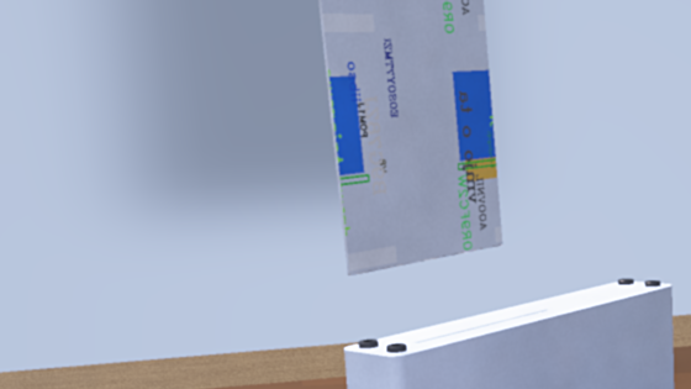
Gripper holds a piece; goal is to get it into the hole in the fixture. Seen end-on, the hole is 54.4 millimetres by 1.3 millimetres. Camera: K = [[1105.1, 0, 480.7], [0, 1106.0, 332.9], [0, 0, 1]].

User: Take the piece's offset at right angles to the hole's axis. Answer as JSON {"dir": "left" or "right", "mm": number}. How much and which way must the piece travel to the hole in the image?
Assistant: {"dir": "right", "mm": 14.2}
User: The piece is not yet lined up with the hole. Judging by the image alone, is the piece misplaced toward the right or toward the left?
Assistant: Toward the left
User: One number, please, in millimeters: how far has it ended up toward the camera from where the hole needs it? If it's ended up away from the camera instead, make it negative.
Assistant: +12.7 mm
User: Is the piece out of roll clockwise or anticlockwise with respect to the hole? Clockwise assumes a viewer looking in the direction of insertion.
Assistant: Clockwise
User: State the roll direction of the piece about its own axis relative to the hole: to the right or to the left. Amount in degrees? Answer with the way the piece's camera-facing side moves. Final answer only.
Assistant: Left, 2°
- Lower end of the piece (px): [430, 259]
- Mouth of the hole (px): [487, 324]
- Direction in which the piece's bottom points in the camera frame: [0.08, 0.98, 0.19]
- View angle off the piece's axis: 83°
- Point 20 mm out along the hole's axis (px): [483, 252]
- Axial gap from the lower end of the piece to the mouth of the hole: 20.5 mm
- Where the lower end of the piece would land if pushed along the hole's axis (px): [435, 336]
